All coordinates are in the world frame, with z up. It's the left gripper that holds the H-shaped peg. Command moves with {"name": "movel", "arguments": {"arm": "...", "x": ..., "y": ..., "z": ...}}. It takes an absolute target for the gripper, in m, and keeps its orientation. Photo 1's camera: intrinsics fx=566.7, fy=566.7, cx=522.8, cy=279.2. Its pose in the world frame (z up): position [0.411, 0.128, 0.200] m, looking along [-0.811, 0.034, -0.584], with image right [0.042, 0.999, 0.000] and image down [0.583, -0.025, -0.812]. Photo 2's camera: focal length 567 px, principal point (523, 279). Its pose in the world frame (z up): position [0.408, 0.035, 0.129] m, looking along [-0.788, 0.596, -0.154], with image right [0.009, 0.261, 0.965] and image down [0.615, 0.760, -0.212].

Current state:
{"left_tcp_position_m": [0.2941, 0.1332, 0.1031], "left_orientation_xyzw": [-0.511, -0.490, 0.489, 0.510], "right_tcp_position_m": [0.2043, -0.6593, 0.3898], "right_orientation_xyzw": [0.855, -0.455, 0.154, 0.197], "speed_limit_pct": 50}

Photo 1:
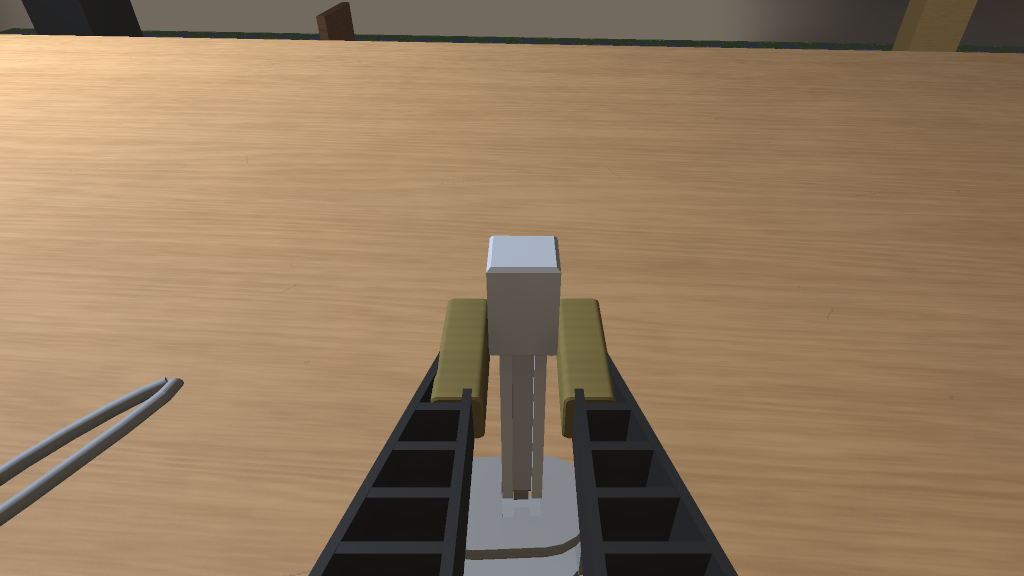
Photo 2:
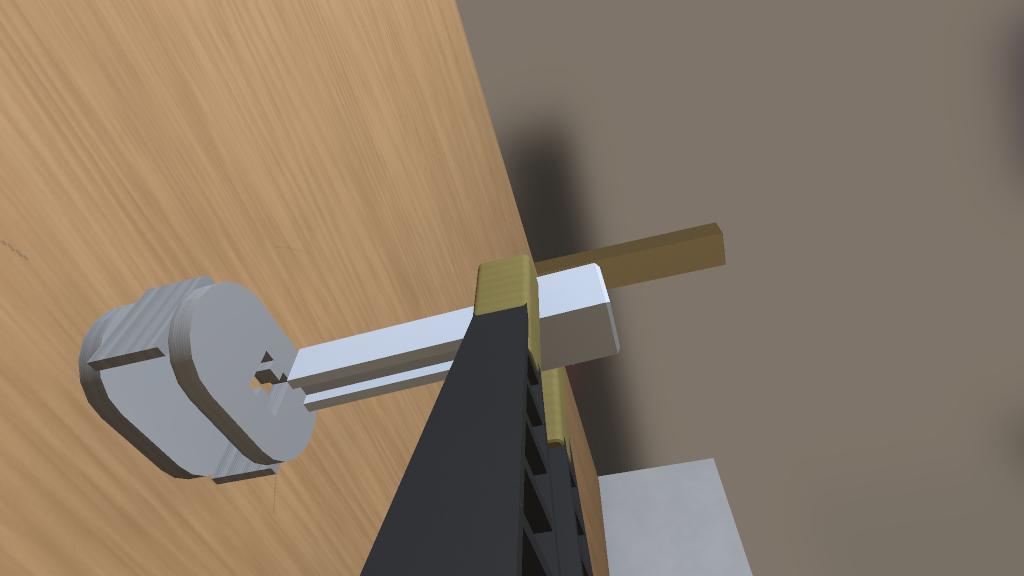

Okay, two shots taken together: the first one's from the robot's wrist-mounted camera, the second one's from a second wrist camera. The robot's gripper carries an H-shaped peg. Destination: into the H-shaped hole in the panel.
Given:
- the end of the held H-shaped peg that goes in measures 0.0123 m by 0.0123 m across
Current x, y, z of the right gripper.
[0.2043, -0.6593, 0.3898]
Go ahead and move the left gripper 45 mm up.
{"name": "movel", "arguments": {"arm": "left", "x": 0.2941, "y": 0.1332, "z": 0.1481}}
